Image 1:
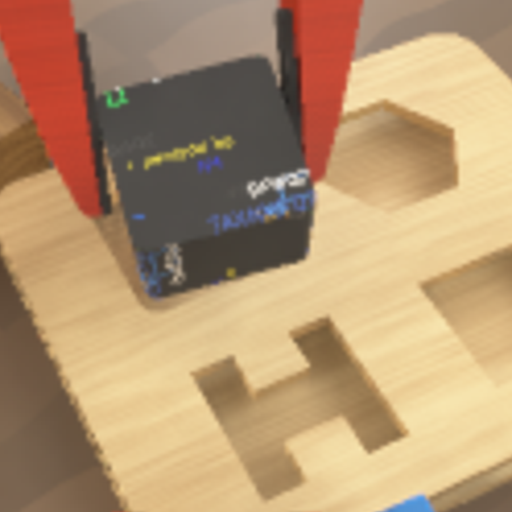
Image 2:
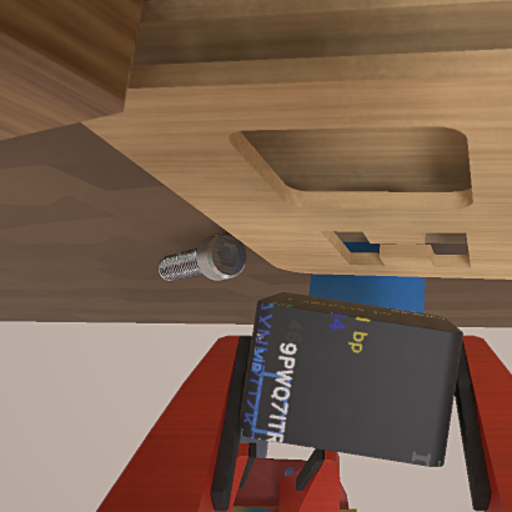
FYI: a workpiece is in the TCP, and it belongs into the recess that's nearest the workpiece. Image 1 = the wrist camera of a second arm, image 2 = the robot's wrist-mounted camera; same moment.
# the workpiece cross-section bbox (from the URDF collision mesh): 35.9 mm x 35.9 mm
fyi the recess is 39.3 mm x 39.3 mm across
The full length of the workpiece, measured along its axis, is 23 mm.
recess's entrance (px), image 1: [188, 229]
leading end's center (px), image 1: [208, 207]
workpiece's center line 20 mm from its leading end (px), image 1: [203, 157]
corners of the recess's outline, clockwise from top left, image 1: [83, 203], [225, 151], [299, 257], [147, 318]
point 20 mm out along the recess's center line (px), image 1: [185, 170]
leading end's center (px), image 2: [361, 309]
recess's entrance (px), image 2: [361, 174]
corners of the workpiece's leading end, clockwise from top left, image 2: [254, 301], [283, 291], [443, 316], [466, 334]
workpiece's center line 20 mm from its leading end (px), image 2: [346, 411]
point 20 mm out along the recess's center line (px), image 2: [353, 281]
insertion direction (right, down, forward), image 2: [0.07, -0.96, 0.25]
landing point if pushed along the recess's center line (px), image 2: [369, 200]
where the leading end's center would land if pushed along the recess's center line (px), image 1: [210, 273]
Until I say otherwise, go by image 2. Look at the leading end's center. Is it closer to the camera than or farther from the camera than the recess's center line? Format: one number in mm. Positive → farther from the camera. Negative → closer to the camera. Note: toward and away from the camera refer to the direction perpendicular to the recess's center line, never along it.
14.3
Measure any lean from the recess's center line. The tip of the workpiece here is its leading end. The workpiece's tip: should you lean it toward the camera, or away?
away
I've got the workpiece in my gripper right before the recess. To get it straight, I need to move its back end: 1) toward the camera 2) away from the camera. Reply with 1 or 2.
1
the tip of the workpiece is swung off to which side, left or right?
right
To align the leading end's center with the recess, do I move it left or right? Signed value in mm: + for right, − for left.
-1.8
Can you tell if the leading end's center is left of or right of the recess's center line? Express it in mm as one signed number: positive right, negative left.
1.8
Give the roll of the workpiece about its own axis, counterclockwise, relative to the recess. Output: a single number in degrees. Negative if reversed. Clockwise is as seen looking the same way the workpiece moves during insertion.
-11
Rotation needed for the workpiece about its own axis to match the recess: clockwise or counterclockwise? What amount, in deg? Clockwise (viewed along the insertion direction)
counterclockwise, 11°
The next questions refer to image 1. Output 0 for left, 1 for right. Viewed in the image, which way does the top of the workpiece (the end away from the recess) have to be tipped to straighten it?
1
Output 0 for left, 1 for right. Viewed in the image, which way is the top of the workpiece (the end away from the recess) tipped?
0
